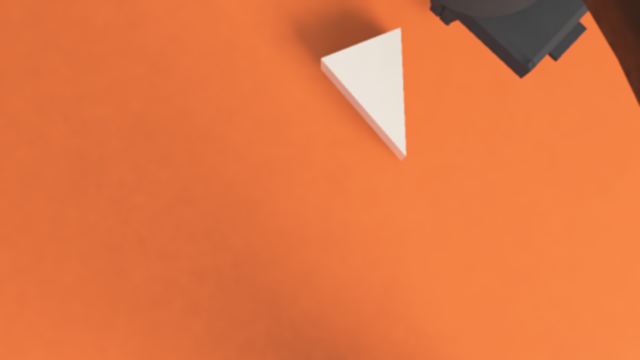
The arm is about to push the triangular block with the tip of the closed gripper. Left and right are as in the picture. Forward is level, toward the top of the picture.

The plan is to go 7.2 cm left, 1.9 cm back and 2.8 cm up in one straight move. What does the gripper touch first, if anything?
The triangular block
